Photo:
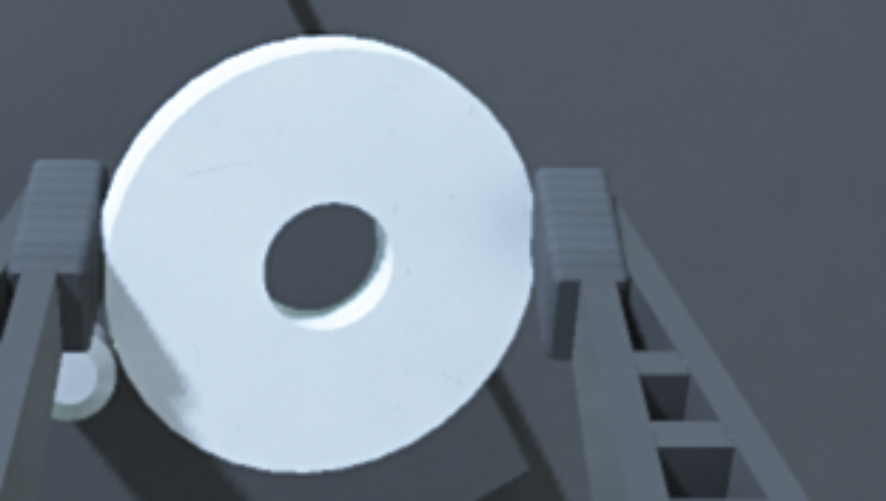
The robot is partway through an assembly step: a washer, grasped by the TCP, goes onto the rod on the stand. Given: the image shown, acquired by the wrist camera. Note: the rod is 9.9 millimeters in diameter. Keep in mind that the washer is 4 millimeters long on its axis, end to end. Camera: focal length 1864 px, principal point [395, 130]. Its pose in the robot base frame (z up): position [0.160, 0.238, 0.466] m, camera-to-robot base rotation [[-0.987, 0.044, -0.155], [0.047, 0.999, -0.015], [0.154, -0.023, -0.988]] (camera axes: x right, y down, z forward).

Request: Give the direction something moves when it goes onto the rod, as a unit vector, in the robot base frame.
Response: [0.00, 0.00, -1.00]

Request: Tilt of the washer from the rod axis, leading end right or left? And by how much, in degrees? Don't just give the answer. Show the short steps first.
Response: Leading end at [314, 249]
10 mm back along its center line: [347, 289]
If it were straight, that would be at [328, 254]
The difference has a component of 20.1 px right
At about 12.3 px/mm, that's 20.1 / 12.3 = 1.6 mm
Its tail end leans asin(1.6 / 10) = 9° that way, so its leading end points left
So: left, 9°

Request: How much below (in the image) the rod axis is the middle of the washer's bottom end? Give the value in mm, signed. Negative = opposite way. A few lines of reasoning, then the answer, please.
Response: Leading end at [314, 249], rod at [69, 376]
Gap along the axis ≈ 43.0 mm
Pushed straight on, it lands at [270, 233]
Its miss has a component of 141.3 px up in the image
Scale that way ≈ 9.3 px/mm
Offset = 141.3 / 9.3 = 15.2 mm
So: -15.2

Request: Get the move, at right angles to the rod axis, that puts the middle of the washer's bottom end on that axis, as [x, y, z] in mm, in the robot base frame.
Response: [22.2, 14.2, 0.0]

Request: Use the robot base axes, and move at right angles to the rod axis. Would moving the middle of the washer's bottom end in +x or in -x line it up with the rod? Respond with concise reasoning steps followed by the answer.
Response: Move right ≈ -21.5 mm, along [-1.00, 0.05, 0.00]
Move down in the image ≈ 15.2 mm, along [0.05, 1.00, 0.00]
x: -21.5 × -1.0 + 15.2 × 0.05 = 22.3 mm
So: +x

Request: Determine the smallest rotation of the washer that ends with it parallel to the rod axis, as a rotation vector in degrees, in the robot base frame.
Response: [17, 9, 0]

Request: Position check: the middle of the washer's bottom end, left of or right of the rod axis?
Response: right

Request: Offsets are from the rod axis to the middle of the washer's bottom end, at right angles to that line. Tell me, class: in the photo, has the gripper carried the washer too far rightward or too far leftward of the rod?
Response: It has carried it too far rightward.

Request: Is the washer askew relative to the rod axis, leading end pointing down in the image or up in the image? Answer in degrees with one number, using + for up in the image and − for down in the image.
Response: 17
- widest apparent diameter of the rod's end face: 56 px
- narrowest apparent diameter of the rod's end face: 54 px
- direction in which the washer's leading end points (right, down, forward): [-0.31, -0.27, 0.91]
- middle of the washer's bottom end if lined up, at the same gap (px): [59, 432]
